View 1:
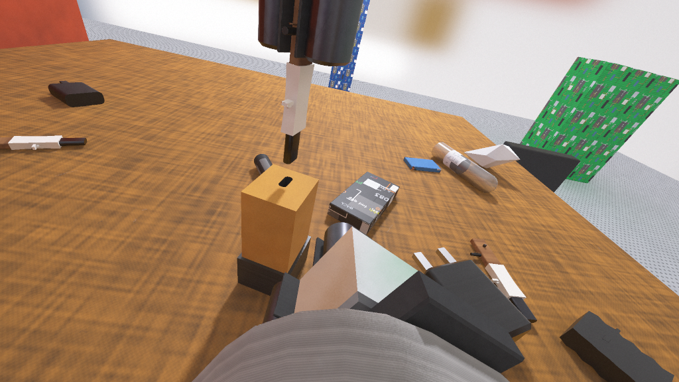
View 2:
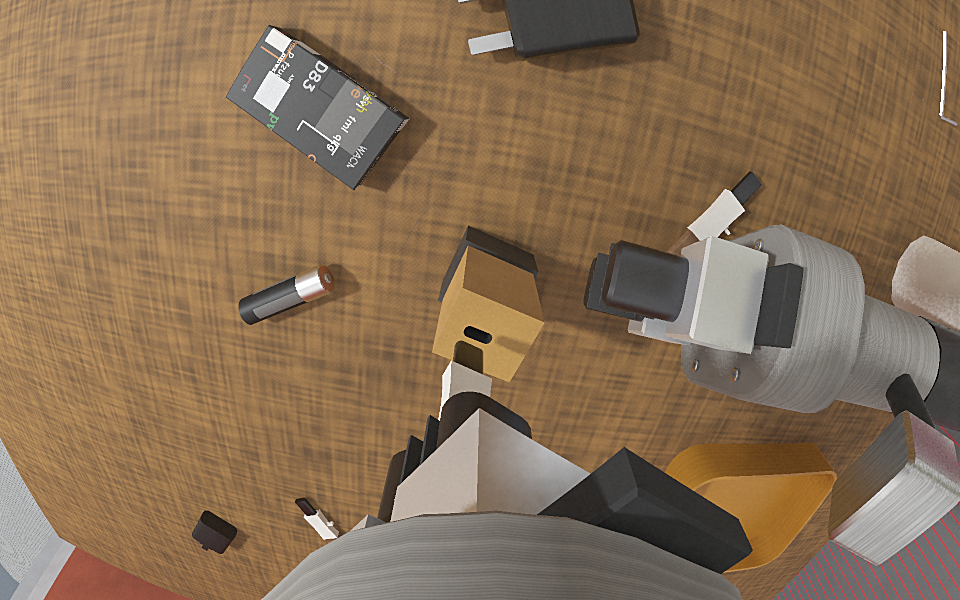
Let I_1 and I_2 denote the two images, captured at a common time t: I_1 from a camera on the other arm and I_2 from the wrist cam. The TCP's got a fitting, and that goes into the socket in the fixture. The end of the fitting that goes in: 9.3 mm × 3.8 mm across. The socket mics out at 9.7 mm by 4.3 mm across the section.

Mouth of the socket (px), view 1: (285, 181)
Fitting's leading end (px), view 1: (290, 159)
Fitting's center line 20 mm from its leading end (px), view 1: (294, 118)
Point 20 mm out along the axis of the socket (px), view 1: (289, 143)
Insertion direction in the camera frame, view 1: [-0.20, 0.81, 0.56]
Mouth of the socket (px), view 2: (477, 335)
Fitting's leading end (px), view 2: (469, 349)
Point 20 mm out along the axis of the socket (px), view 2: (476, 369)
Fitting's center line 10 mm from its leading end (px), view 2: (468, 367)
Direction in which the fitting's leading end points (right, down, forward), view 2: [0.01, -0.44, 0.90]
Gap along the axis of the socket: 10.8 mm
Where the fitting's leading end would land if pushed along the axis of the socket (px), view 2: (470, 332)
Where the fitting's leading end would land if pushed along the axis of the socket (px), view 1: (288, 179)
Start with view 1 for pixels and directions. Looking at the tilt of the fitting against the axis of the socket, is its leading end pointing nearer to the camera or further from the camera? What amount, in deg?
0°
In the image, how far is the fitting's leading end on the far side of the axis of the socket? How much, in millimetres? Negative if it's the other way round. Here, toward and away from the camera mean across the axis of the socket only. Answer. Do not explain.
2.5
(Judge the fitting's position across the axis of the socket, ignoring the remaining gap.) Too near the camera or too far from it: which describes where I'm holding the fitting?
Too far from it.
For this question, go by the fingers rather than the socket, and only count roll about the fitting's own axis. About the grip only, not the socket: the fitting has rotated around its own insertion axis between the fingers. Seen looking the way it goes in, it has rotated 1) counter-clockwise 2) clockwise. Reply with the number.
1
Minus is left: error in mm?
0.9 mm
